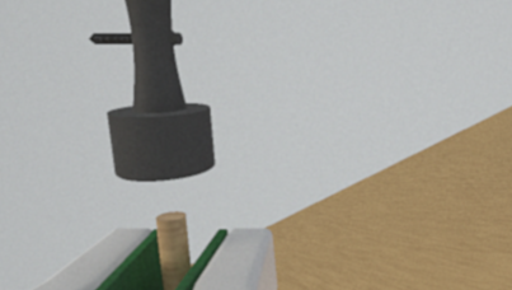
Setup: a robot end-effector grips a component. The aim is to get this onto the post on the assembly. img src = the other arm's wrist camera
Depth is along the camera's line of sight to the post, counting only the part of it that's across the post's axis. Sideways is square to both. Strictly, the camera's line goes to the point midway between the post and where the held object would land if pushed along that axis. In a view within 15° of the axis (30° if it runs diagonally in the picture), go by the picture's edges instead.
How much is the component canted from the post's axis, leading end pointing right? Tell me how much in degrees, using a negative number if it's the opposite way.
0
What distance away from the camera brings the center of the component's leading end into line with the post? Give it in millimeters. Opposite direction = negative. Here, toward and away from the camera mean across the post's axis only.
+11
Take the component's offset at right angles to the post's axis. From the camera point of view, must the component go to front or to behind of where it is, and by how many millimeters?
To behind, 11 mm
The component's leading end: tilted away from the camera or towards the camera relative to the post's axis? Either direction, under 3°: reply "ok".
ok
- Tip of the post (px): (170, 216)
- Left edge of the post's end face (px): (155, 218)
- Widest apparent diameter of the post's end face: 30 px
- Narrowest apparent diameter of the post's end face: 9 px
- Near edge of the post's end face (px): (171, 220)
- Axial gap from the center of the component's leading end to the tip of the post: 12 mm
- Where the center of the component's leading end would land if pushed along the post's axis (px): (174, 237)
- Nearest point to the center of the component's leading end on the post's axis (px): (164, 154)
